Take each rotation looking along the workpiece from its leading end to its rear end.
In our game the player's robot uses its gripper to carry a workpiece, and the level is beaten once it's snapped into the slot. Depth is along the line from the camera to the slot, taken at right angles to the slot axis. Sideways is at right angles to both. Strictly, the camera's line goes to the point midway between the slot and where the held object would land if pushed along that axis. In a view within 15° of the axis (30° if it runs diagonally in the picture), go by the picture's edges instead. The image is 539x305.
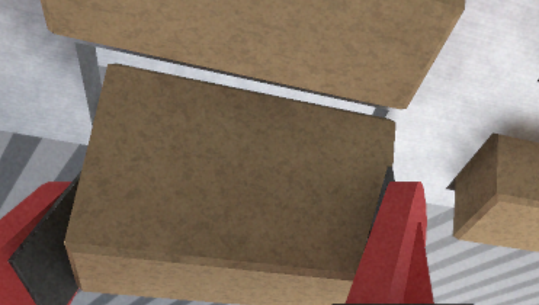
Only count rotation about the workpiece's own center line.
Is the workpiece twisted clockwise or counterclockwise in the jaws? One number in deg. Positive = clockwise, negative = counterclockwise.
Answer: -27

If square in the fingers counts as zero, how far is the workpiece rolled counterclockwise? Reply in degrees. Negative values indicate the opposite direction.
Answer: 27
